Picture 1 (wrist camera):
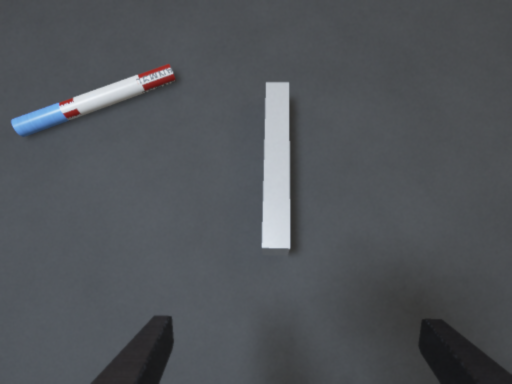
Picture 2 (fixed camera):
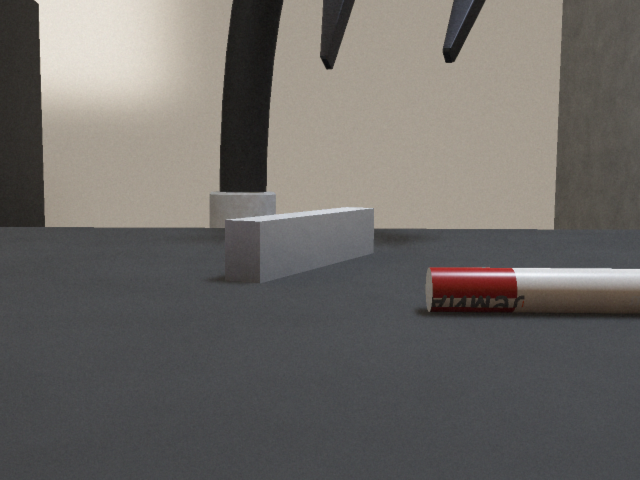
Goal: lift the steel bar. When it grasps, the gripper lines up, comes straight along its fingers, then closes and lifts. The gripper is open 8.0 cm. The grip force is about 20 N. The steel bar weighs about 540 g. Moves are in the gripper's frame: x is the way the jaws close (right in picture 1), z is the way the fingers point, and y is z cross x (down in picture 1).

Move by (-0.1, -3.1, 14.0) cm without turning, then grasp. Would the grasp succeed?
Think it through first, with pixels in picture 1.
Open fingertips: (222, 167) and (331, 167)
Their height above the table: 2.6 cm
Way in: clear.
The fingers overlap it by 0.6 cm from their tips.
Width at the pads: 1.8 cm
Once gripped, the pads press on it head-on.
Weight: about 540 g
Center of mass: (276, 164)
The pads can hold that.
Answer: Yes.
